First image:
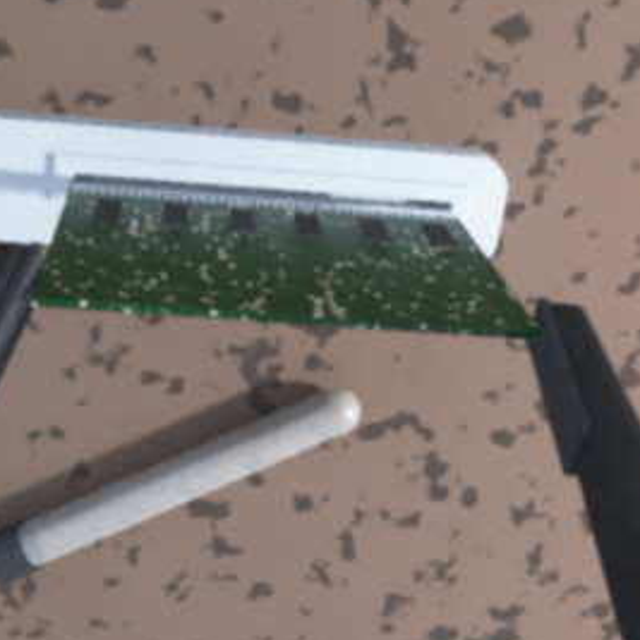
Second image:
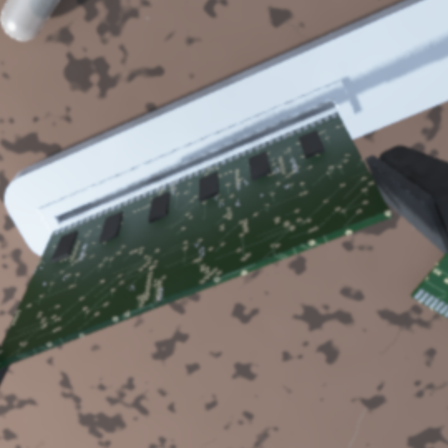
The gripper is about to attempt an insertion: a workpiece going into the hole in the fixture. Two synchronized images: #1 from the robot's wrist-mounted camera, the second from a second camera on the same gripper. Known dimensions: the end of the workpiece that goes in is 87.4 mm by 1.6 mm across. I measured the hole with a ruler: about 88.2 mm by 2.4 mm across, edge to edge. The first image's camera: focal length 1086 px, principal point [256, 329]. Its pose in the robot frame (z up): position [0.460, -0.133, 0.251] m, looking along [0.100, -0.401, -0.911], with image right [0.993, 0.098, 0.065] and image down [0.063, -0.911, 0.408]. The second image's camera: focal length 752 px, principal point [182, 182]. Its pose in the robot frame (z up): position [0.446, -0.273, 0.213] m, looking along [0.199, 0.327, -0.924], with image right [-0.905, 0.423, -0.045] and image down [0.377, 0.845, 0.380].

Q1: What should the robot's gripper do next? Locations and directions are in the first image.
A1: It's lined up and straight, so slide it straight in.
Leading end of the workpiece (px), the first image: [266, 204]
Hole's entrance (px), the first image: [264, 193]
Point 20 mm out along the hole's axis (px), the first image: [271, 221]
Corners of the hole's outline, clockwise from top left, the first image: [78, 174], [445, 202], [444, 212], [78, 184]
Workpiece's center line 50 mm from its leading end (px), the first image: [285, 287]
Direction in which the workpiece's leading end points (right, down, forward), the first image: [-0.06, -0.41, 0.91]
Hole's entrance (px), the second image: [190, 164]
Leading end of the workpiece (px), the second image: [190, 175]
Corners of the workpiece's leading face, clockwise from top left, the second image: [58, 228], [330, 114], [332, 119], [61, 232]
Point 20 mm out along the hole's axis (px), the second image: [188, 191]
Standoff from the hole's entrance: 8.9 mm
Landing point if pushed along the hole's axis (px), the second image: [191, 164]
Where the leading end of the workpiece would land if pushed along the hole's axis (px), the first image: [264, 193]
